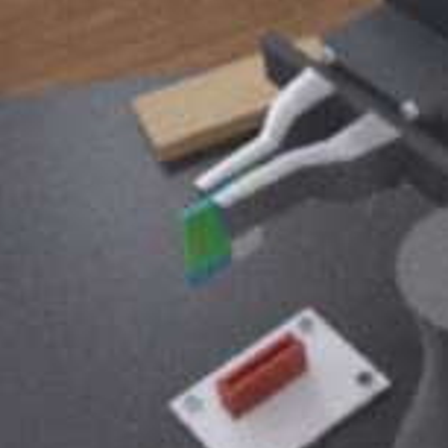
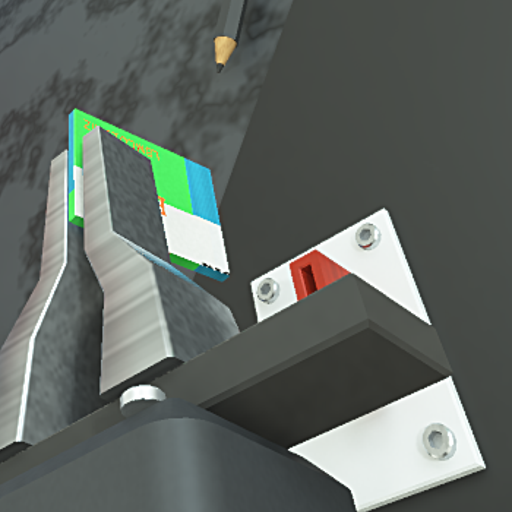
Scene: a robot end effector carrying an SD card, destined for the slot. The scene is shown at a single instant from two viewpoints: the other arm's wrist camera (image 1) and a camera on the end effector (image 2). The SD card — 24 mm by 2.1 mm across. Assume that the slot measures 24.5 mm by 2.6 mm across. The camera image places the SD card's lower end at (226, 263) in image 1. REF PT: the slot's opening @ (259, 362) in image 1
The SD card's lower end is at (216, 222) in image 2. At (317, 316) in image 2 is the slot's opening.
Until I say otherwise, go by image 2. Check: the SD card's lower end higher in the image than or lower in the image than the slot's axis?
higher
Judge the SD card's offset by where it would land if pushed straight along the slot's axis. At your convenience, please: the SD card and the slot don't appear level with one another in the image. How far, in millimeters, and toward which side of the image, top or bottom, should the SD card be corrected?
Toward the bottom, 5.0 mm
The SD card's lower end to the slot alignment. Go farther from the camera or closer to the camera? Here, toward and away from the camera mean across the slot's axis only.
farther
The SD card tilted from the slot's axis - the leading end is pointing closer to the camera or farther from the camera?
closer
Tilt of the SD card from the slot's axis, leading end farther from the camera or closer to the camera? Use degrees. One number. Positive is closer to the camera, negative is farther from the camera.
+6
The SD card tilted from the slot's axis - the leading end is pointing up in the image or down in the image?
up
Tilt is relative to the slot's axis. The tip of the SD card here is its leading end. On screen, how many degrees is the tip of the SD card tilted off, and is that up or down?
8°, up
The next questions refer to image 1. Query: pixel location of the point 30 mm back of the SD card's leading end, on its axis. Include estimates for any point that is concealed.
(221, 196)
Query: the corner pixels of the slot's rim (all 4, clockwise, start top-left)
(224, 382), (288, 337), (294, 342), (229, 387)
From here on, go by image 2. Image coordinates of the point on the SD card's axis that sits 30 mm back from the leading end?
(81, 165)
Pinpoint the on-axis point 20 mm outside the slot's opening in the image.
(257, 279)
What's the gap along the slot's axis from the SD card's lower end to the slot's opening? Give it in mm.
39.7 mm
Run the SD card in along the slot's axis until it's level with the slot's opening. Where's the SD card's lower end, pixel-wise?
(341, 303)
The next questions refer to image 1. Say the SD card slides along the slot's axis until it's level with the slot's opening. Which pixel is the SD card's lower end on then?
(246, 350)
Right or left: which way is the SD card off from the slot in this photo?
It's off to the left.
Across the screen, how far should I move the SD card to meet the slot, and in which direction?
3.0 mm to the right
